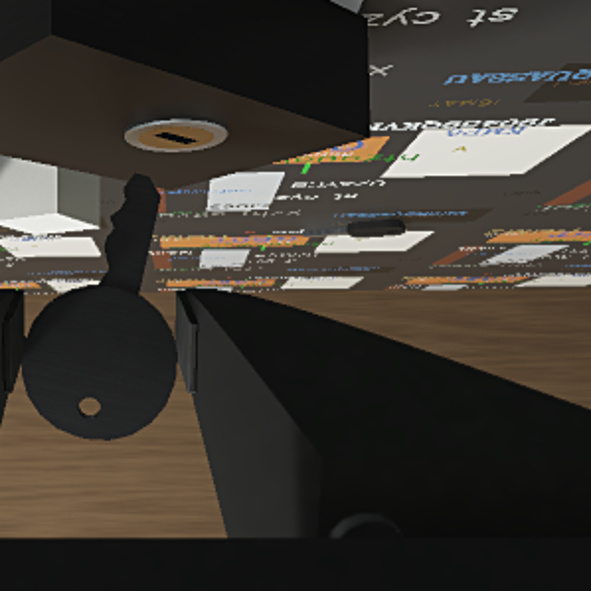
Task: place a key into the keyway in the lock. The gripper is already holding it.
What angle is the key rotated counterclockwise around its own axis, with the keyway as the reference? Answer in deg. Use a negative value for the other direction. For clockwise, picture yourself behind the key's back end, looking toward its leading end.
39

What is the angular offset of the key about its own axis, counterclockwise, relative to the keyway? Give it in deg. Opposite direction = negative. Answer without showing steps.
39

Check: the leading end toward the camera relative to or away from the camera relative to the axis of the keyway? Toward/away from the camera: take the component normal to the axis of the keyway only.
toward

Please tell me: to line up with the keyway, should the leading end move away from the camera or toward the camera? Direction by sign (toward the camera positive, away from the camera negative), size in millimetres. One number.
-11.3

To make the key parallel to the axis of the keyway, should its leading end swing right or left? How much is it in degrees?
left, 13°

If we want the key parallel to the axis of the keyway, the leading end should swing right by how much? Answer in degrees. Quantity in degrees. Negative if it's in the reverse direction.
-13

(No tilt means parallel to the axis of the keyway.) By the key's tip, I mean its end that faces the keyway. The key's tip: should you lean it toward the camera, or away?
away
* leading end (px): (141, 175)
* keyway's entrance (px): (176, 138)
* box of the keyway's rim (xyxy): [153, 131, 198, 144]
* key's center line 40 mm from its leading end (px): (92, 393)
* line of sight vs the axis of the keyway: 73°
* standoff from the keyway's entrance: 9.9 mm
